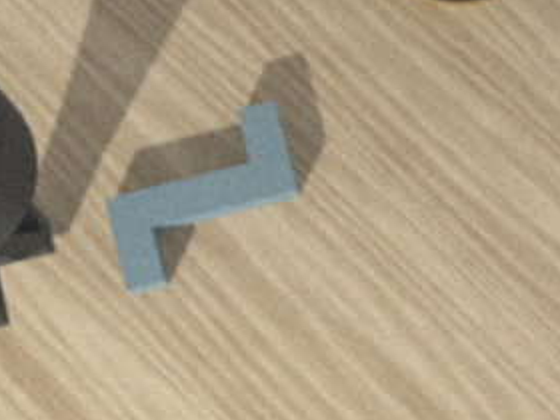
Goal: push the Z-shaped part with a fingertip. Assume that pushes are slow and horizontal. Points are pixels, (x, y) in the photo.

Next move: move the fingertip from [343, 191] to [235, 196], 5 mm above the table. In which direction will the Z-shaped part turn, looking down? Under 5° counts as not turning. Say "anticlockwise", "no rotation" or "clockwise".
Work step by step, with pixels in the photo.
In the photo, it goes mostly left.
The center of mass is at [202, 198].
The push's line passes through the center of mass.
Pushing left, through the center of mass, slides it with almost no turn.
Answer: no rotation
